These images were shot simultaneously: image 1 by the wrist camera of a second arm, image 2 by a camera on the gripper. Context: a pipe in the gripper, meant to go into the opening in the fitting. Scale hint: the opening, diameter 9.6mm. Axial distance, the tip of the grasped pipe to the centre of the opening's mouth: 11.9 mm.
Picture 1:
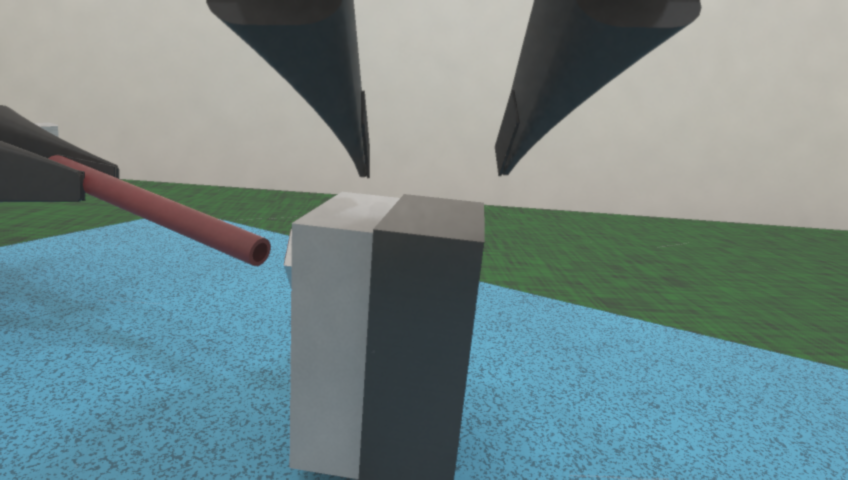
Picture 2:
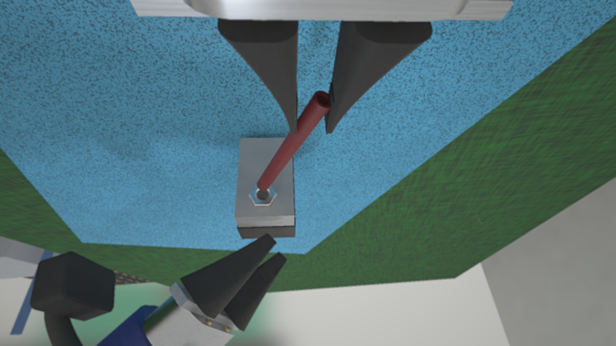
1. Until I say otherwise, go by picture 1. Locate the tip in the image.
(260, 252)
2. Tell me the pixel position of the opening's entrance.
(296, 253)
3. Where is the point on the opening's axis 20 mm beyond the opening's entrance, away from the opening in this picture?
(232, 246)
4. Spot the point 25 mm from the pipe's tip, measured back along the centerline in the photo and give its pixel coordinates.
(201, 227)
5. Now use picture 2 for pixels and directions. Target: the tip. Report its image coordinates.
(263, 184)
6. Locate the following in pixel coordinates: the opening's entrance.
(262, 193)
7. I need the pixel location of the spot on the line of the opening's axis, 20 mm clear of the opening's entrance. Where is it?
(260, 180)
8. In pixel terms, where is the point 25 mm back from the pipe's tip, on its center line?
(272, 171)
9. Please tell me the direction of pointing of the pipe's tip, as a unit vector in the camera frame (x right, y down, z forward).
[-0.37, 0.39, 0.84]
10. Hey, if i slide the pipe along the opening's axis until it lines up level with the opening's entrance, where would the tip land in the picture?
(264, 192)
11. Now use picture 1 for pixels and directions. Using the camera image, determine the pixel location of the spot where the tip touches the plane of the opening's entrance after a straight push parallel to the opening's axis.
(298, 257)
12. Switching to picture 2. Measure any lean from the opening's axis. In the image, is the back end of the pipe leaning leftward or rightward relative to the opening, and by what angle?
Rightward, 17°
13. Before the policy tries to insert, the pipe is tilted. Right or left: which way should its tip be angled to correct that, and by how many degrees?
Right, 17 degrees
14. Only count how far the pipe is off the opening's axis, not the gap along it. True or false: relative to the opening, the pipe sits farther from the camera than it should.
True
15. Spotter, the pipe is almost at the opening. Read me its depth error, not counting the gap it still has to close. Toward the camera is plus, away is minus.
-1.1 mm
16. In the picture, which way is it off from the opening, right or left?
right
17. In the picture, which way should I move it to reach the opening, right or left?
left
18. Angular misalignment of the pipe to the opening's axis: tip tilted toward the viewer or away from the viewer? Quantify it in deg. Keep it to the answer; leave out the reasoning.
10° away
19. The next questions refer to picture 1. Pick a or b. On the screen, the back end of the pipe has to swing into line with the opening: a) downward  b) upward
a
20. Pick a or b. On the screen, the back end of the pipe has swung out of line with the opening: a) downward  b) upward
b
